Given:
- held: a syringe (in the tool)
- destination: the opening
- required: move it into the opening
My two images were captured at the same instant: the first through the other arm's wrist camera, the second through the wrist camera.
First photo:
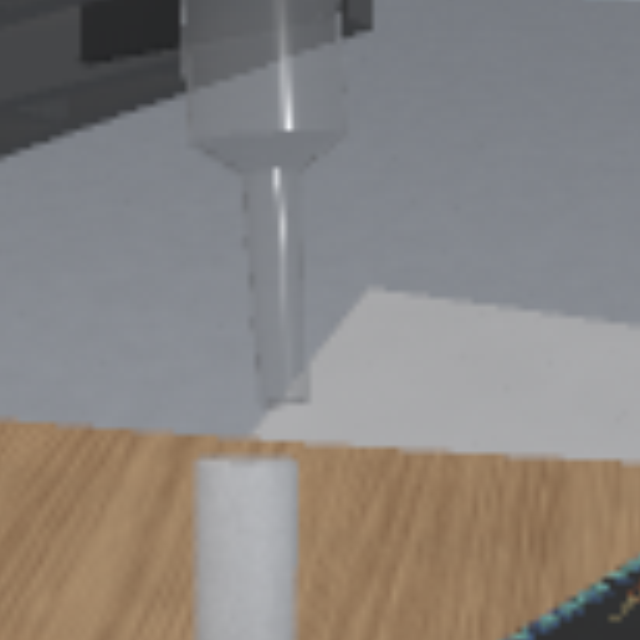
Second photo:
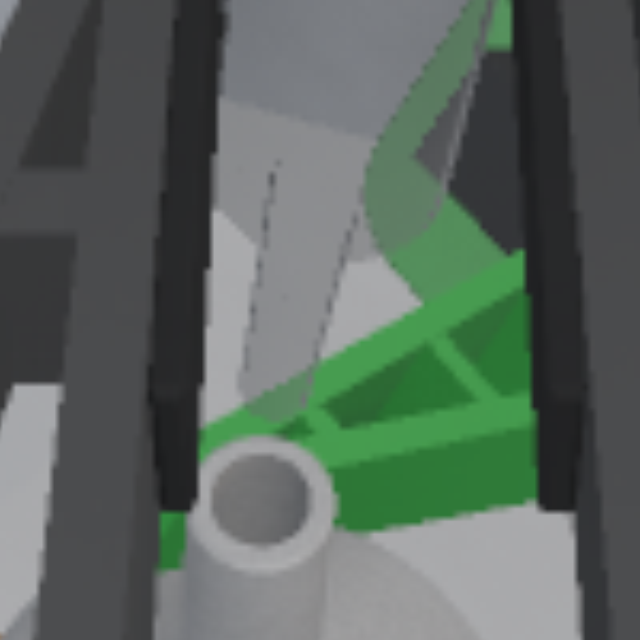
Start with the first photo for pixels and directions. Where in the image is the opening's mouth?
(246, 458)
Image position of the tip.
(282, 403)
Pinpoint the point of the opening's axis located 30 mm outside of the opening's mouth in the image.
(244, 135)
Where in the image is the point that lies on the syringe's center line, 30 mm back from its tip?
(264, 71)
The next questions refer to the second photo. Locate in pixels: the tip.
(273, 390)
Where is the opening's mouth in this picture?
(260, 499)
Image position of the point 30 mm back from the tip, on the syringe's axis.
(337, 85)
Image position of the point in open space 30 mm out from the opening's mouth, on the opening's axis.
(281, 206)
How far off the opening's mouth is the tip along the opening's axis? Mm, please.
5.2 mm
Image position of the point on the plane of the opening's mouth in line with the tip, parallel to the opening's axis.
(270, 436)
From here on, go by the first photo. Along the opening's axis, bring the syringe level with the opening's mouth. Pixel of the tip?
(282, 460)
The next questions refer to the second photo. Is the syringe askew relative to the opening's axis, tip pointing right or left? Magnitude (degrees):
left, 4 deg
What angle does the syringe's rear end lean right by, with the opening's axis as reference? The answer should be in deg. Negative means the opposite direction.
+4
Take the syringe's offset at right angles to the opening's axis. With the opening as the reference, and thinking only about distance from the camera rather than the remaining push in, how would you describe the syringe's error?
Further from the camera than the target
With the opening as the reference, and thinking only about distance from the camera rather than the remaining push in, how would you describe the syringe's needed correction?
Closer to the camera
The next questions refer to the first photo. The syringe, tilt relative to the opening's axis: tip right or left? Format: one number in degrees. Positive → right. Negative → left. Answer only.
+3
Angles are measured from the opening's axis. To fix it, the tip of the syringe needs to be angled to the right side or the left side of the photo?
It needs to be angled to the left side.
